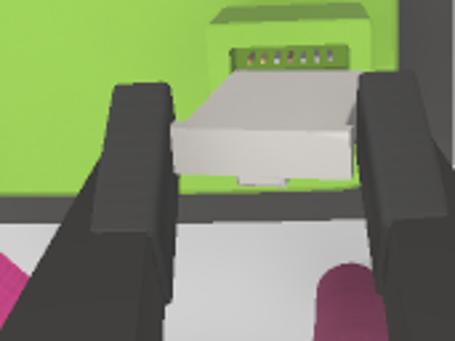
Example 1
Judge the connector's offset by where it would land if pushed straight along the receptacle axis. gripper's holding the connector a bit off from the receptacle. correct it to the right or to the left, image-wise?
to the left
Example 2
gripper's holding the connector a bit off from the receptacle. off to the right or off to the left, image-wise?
to the right
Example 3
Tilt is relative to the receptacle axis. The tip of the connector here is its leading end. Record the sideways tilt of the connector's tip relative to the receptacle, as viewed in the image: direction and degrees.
Right, 10°
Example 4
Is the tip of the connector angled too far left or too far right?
Too far right
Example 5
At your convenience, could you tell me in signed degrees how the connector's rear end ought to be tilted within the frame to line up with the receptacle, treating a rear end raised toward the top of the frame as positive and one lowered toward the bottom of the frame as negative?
+6°
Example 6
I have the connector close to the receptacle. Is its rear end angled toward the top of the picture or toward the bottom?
Bottom
